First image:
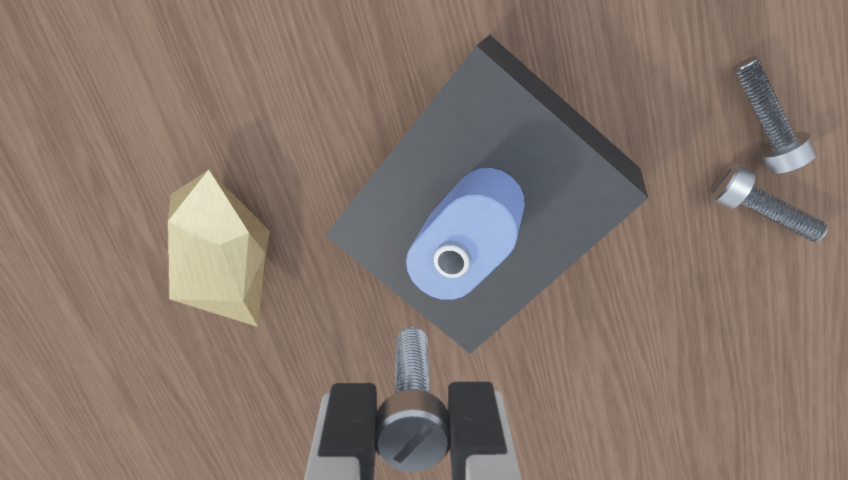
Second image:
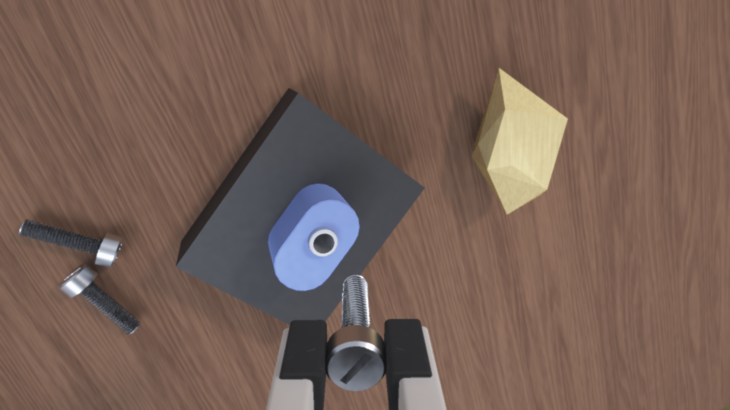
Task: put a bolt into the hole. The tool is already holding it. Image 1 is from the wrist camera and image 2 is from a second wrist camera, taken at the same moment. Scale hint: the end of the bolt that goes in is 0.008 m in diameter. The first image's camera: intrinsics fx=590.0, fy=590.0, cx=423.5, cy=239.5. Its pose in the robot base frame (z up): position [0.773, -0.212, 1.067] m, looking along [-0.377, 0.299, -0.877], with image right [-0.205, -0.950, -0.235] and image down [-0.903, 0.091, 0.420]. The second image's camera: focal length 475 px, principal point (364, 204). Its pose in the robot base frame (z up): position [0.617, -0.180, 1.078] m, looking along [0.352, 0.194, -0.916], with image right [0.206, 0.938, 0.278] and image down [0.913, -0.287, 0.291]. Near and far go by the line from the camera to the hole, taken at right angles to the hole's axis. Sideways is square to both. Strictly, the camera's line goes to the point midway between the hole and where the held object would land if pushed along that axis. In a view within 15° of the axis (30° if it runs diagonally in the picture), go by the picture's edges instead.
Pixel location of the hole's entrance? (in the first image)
(450, 262)
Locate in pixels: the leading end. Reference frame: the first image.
(412, 339)
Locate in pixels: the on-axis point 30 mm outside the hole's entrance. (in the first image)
(429, 312)
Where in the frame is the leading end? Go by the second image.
(355, 284)
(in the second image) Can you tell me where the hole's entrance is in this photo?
(323, 243)
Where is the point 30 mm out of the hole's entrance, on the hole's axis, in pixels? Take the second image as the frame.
(341, 275)
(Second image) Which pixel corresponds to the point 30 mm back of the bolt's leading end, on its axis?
(355, 345)
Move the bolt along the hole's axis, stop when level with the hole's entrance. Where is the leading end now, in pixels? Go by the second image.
(328, 239)
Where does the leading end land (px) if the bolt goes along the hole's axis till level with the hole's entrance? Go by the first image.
(444, 266)
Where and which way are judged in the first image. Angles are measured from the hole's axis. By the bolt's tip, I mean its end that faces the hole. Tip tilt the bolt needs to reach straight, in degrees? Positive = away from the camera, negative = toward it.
-9°
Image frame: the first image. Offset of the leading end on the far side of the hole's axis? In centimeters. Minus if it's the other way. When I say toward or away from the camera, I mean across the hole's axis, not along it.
0.23
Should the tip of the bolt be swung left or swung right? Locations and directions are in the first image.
It should be swung right.
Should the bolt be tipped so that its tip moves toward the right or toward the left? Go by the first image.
Its tip should move toward the right.
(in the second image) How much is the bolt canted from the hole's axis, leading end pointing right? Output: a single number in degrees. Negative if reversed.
15
